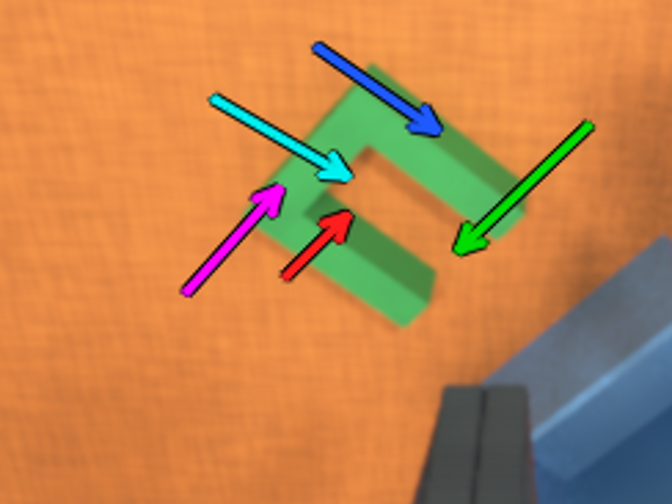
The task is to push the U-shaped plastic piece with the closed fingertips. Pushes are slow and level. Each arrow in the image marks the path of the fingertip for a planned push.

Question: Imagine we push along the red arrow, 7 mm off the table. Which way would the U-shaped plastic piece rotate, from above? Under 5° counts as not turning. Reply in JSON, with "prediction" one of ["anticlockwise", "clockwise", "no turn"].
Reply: {"prediction": "no turn"}
